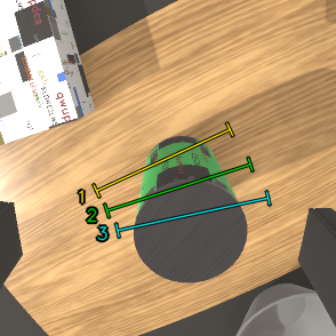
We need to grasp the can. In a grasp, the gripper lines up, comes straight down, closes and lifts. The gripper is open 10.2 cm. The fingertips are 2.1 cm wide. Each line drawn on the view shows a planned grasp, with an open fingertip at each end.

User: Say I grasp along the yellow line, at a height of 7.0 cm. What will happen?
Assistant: A finger catches its edge, and pushes it aside.
